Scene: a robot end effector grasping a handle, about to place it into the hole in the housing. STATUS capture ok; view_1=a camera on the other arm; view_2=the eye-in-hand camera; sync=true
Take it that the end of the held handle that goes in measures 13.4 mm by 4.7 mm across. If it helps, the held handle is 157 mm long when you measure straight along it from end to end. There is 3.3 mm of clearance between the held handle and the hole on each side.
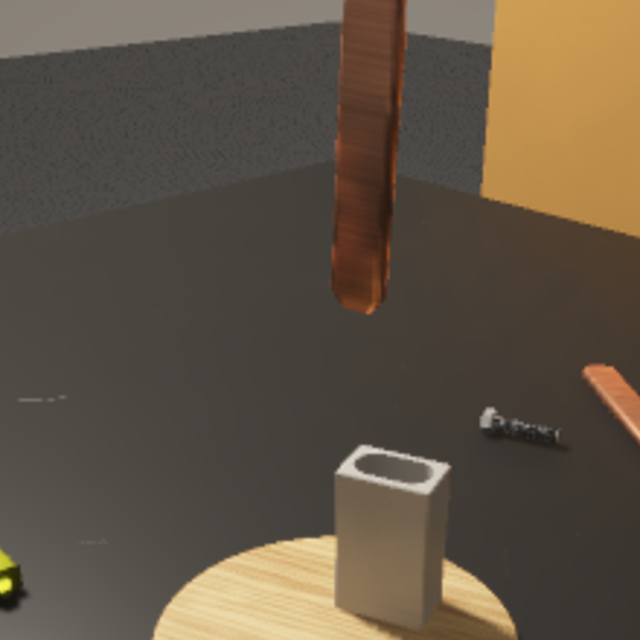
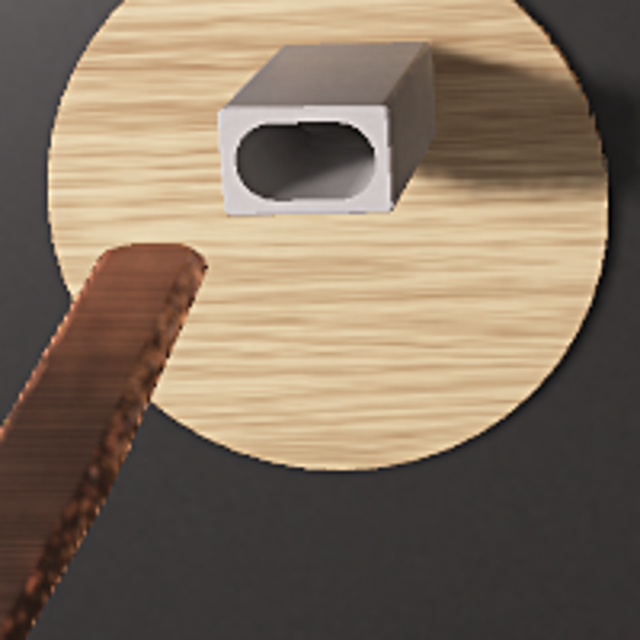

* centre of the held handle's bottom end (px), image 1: (357, 308)
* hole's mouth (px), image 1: (393, 468)
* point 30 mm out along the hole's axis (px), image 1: (398, 352)
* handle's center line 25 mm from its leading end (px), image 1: (363, 200)
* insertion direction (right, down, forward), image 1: [-0.02, 0.85, 0.52]
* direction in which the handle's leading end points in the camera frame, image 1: [-0.06, 0.80, 0.60]
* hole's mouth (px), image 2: (305, 161)
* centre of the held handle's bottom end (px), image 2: (158, 253)
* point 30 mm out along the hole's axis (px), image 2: (256, 226)
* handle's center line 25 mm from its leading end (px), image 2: (115, 339)
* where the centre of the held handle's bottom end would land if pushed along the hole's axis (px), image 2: (234, 165)
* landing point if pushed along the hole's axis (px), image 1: (354, 460)
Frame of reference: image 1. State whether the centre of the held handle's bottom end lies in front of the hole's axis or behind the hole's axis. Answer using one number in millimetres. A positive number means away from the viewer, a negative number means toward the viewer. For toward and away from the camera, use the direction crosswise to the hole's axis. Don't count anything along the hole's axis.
3.5
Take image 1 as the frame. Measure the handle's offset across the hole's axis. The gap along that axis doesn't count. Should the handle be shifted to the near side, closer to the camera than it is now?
Yes
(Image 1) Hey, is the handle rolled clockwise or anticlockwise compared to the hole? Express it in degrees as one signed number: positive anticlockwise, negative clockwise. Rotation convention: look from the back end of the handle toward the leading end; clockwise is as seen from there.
-2.8
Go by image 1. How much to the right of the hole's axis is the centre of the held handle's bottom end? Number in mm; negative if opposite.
-9.6
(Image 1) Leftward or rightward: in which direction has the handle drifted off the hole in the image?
Leftward
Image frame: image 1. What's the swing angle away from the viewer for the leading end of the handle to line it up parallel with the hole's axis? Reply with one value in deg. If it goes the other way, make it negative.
-5.5
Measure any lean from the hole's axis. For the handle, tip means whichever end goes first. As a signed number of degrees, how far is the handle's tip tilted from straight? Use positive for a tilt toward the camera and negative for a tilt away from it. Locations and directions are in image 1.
-5.5°
